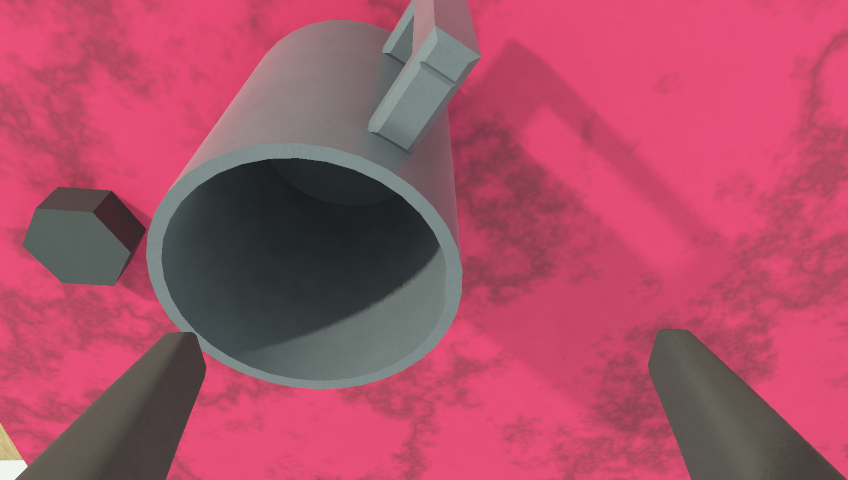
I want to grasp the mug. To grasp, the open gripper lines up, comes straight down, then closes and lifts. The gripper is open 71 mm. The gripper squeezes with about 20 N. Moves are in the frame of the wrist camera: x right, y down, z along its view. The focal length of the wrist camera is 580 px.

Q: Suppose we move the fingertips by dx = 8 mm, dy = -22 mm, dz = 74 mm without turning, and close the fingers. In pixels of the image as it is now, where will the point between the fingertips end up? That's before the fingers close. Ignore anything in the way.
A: (455, 223)

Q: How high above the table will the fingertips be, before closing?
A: 70 mm

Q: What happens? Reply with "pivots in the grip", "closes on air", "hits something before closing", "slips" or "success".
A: success

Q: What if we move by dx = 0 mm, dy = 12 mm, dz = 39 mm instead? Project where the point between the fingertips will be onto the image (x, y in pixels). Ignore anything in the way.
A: (425, 370)

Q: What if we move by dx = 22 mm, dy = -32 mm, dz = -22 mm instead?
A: (610, 115)
